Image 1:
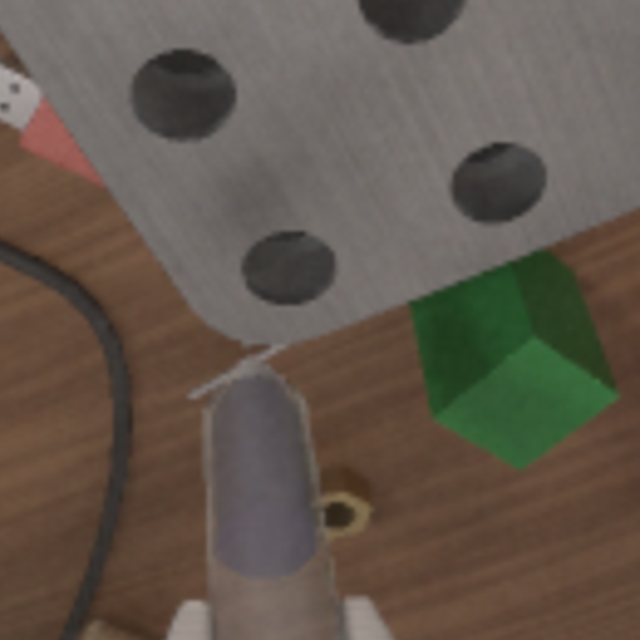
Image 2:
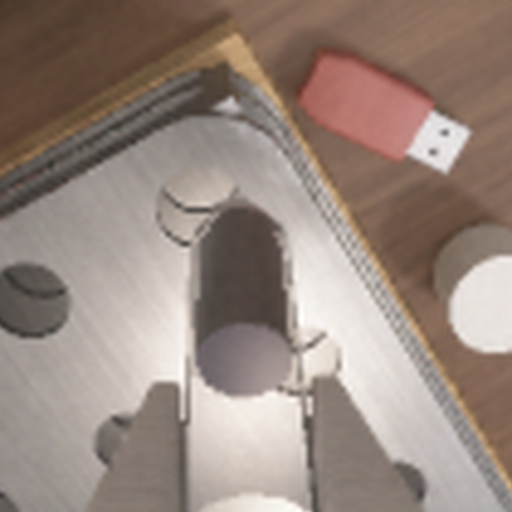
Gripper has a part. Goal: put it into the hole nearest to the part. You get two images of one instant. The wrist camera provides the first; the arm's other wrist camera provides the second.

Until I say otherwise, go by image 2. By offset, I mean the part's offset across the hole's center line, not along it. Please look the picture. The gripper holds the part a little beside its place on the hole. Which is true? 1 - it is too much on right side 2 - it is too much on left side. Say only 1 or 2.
1

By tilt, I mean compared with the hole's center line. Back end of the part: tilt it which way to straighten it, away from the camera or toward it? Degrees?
Toward the camera, 10.4°

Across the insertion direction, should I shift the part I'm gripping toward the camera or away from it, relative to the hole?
I should shift it away from the camera.
